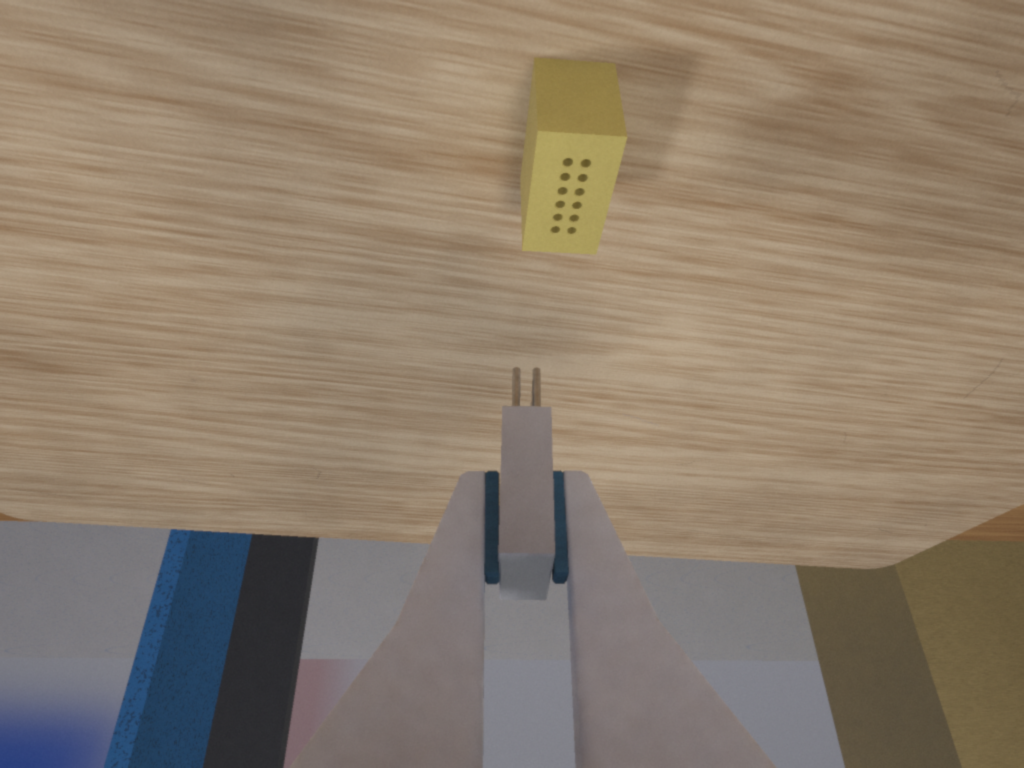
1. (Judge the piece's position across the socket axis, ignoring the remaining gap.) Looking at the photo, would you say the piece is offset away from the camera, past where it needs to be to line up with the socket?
Yes
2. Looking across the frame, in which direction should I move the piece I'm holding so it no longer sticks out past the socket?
To the right.
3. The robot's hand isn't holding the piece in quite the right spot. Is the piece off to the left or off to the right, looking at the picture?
It's off to the left.
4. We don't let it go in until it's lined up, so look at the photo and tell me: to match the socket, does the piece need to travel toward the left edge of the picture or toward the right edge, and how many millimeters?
Toward the right edge, 10.7 mm
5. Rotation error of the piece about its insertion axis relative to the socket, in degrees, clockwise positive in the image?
-4
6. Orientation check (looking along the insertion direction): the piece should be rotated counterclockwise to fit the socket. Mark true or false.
False
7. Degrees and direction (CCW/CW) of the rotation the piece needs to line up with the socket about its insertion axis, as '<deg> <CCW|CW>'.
4 CW
